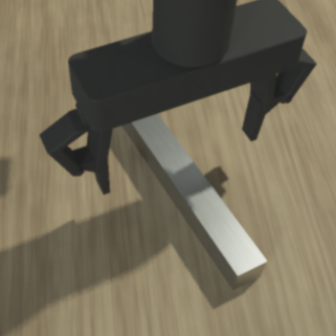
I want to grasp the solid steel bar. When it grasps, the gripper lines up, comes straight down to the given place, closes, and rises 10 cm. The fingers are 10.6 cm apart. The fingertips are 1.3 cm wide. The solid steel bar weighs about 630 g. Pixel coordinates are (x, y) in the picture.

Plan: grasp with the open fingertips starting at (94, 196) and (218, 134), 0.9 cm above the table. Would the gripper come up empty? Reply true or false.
false
